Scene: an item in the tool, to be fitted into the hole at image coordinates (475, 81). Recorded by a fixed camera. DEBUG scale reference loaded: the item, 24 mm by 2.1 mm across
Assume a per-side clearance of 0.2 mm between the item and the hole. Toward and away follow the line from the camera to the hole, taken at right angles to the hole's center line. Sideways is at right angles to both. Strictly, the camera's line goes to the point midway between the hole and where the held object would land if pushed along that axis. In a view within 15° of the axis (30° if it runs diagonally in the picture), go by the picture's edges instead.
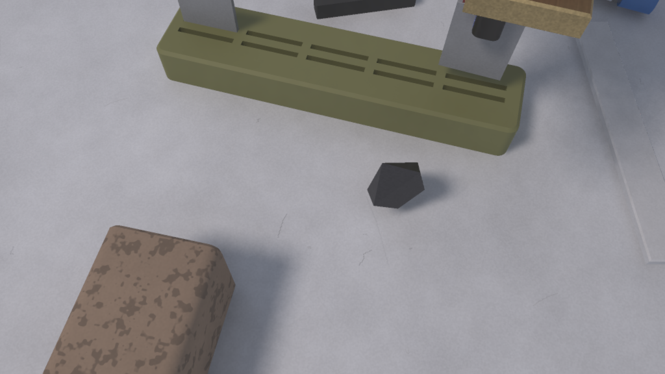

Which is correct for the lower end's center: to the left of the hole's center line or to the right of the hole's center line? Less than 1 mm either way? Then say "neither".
Left

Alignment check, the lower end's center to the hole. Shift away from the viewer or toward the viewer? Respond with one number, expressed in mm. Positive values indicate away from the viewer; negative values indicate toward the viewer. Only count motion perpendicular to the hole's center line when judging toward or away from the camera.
2.2

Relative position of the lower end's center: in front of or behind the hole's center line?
In front

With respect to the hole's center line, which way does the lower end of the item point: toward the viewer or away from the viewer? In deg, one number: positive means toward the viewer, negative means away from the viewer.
-1

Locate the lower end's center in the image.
(469, 70)

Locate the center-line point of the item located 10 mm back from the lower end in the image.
(476, 53)

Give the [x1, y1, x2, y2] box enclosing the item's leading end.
[438, 61, 500, 80]

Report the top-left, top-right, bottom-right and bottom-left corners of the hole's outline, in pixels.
(446, 73), (507, 86), (506, 90), (445, 77)

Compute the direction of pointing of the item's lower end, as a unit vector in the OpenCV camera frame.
[-0.03, 0.47, 0.88]

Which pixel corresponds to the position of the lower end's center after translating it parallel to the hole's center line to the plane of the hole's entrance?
(465, 83)
